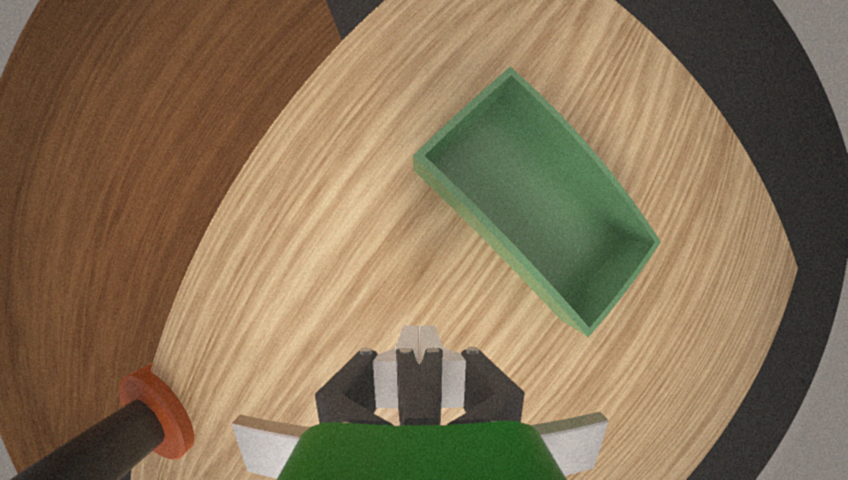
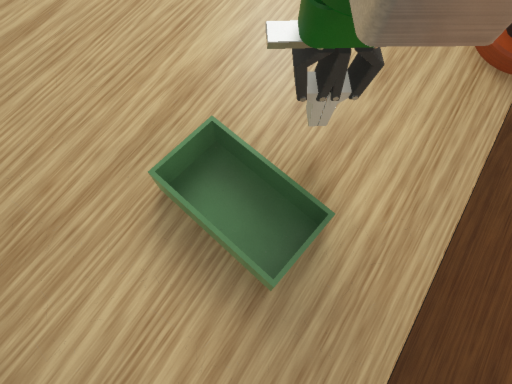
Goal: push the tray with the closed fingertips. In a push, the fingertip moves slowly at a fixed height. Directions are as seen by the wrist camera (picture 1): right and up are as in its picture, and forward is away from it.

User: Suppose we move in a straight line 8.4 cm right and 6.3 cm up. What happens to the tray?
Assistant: It slides, and turns counterclockwise by about 25° (seen from above).

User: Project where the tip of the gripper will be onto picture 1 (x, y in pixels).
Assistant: (574, 222)

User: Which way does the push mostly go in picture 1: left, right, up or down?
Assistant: right

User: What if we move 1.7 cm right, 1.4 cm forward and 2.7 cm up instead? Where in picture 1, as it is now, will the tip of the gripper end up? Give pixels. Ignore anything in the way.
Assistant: (450, 288)

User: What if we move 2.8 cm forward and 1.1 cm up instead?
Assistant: (419, 311)

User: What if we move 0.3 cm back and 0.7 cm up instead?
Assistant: (419, 334)

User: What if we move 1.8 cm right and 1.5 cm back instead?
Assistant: (456, 354)

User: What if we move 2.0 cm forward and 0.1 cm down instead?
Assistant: (419, 334)

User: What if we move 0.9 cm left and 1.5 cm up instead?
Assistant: (400, 316)
